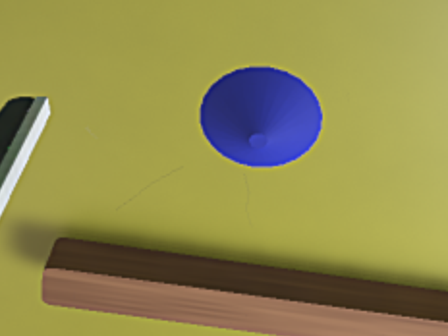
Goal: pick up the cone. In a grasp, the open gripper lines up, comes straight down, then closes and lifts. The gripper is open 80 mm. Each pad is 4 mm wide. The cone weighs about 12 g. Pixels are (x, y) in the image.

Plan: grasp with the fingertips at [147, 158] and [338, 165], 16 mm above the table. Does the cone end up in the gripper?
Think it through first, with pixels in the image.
Way in: clear.
Between the pads: nothing. They close 4 mm short of it.
Answer: No
